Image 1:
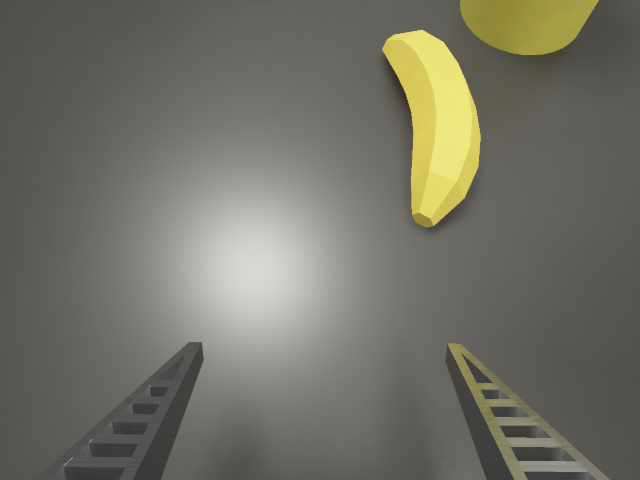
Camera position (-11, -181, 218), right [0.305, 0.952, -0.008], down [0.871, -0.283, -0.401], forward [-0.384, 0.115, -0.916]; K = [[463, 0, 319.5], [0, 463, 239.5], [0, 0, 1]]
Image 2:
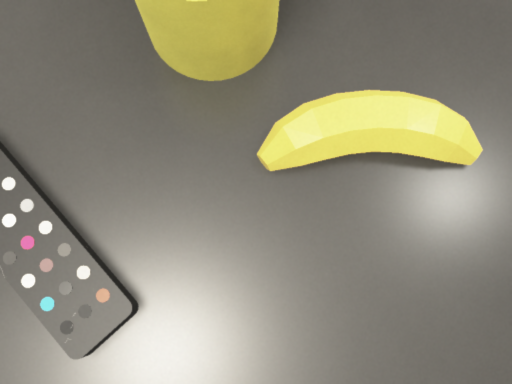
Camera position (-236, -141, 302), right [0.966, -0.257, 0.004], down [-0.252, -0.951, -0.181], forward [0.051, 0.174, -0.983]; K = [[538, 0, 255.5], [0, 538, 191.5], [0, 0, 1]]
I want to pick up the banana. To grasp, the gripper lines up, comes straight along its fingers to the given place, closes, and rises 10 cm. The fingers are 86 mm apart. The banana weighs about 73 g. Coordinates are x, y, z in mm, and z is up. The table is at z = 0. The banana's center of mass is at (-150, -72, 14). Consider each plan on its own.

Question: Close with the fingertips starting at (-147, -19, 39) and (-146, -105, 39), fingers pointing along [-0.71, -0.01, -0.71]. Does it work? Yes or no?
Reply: No

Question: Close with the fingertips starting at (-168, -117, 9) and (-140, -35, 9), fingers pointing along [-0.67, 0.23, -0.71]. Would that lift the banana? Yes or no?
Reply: Yes

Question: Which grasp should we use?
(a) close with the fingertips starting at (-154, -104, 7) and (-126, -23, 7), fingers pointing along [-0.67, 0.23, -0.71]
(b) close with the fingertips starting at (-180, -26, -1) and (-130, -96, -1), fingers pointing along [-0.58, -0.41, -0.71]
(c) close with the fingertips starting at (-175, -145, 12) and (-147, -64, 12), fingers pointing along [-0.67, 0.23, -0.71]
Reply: (a)

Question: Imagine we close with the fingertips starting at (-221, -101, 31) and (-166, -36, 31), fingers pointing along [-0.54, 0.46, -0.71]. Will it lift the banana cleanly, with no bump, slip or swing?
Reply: No.

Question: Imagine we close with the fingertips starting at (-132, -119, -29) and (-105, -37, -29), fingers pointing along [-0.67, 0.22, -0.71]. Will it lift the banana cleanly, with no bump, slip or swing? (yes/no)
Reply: no
